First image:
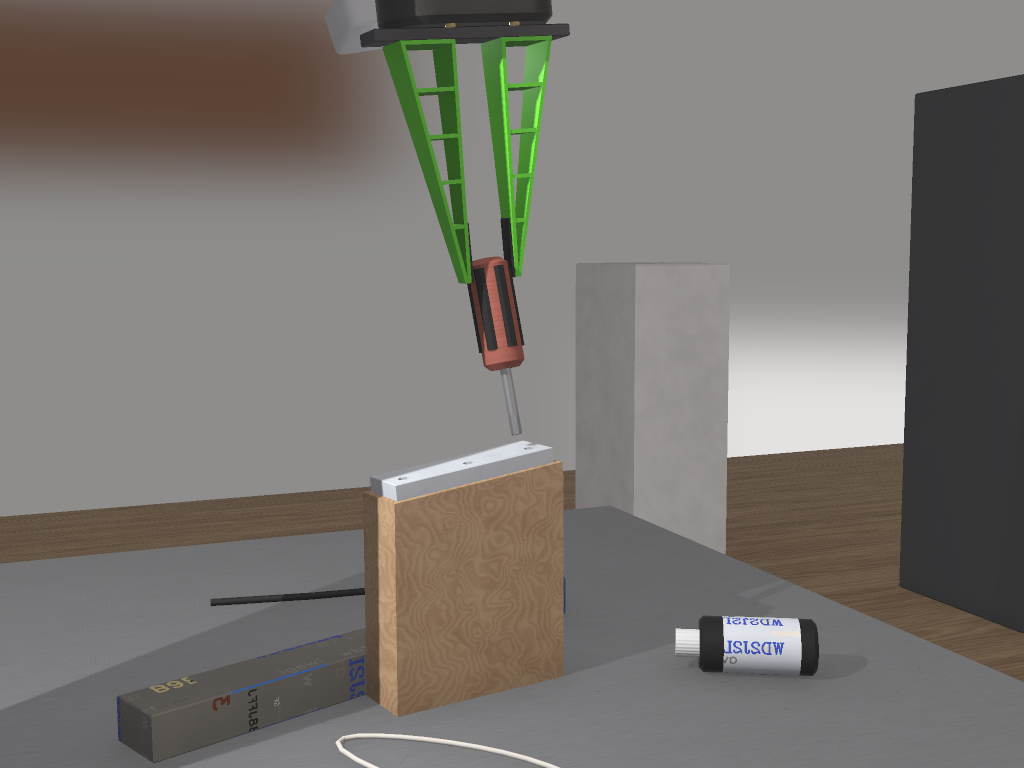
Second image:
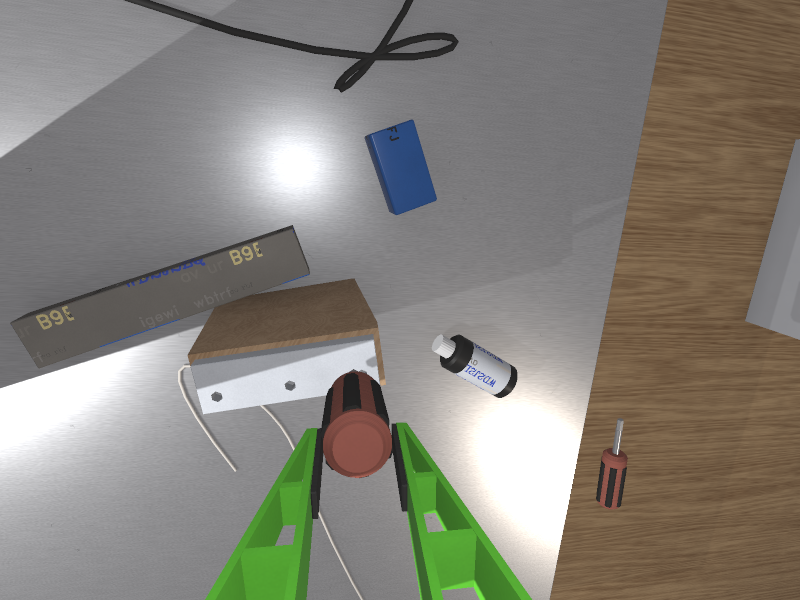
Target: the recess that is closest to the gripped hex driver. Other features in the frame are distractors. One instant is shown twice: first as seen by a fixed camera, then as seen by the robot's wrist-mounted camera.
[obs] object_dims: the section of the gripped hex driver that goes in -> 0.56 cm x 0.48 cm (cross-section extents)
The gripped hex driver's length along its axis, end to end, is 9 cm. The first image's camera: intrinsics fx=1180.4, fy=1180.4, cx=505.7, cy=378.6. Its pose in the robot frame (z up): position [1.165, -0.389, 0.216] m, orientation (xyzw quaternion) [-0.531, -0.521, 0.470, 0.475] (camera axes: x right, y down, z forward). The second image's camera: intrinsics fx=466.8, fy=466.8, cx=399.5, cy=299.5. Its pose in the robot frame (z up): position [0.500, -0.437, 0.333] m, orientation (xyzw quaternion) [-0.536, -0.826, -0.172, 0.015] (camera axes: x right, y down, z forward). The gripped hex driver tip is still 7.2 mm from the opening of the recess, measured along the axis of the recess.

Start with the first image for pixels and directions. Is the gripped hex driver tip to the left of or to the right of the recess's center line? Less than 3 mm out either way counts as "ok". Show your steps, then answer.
Tip at (516, 434), recess at (529, 448)
Gap along the axis ≈ 7.2 mm
Pushed straight in, it lands at (518, 448)
Its miss has a component of 10.9 px left
Scale that way ≈ 1.99 px/mm
Offset = 10.9 / 1.99 = 5.5 mm
=> Left
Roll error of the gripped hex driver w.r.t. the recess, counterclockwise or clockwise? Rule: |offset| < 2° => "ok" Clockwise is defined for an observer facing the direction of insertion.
Clockwise
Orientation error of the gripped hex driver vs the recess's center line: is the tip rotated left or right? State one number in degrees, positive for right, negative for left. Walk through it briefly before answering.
Tip at (516, 434)
50 mm back along its center line: (499, 336)
If it were straight, that would be at (507, 336)
The difference has a component of 8.3 px left
At about 2.0 px/mm, that's 8.3 / 2.0 = 4.2 mm
Its rear end leans asin(4.2 / 50) = 5° that way, so its tip points right
=> 5
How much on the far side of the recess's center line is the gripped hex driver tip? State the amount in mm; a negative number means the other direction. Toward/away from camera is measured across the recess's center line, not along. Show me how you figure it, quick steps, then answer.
The first image: tip at (516, 434), recess at (529, 448)
The second image: tip at (353, 374), recess at (362, 374)
Let g be the gap along the axis, d the offset away from the first image's camera, and s the offset to the right in the first image
s ≈ -5.5 mm
In the first image it looks 7.4 mm out along the axis: 0.97 g + 0.22 d = 7.4
In the second image it looks -0.6 mm out along the axis: 0.43 g - 0.79 d + 0.43 s = -0.6
Solving: g = 7.2 mm, d = 1.7 mm
=> 1.7
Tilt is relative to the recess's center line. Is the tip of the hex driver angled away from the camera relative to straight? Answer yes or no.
no
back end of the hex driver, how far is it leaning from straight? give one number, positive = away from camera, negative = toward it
+11°
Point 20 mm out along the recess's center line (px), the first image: (525, 409)
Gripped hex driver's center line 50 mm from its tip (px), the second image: (355, 406)
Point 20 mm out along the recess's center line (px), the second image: (363, 393)
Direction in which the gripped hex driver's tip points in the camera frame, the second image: [-0.11, -0.09, 0.99]
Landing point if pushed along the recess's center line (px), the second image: (353, 368)
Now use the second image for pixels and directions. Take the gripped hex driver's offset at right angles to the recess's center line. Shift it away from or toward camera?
Away
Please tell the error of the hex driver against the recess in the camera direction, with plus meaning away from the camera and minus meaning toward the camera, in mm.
-4.0 mm
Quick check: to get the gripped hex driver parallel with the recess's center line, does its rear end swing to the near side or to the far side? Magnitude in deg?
Far side, 12°
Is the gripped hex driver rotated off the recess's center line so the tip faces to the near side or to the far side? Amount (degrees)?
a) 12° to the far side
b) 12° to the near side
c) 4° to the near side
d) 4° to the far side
a
